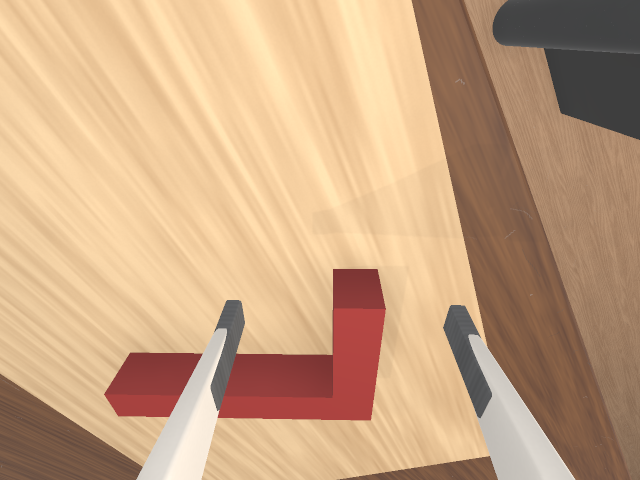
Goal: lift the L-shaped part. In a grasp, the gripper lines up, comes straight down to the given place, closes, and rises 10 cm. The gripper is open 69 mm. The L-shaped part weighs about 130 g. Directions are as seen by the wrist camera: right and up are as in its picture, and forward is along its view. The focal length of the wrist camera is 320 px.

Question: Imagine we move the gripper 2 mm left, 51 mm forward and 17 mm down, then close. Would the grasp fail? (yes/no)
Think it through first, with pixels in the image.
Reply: Open fingertips: (264, 321) and (402, 325)
Their height above the table: 18 mm
Way in: clear.
The fingers overlap it by 10 mm from their tips.
Width at the pads: 23 mm
Once gripped, the pads press on it about 5° from head-on.
Weight: about 130 g
Center of mass: (276, 371), 64 mm horizontally from the middle of where it's gripped
The pads can hold that.
Answer: no

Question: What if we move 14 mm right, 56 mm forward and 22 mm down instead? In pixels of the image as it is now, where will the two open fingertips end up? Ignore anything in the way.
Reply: (296, 330) and (430, 334)

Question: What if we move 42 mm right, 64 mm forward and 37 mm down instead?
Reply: (349, 352) and (478, 355)
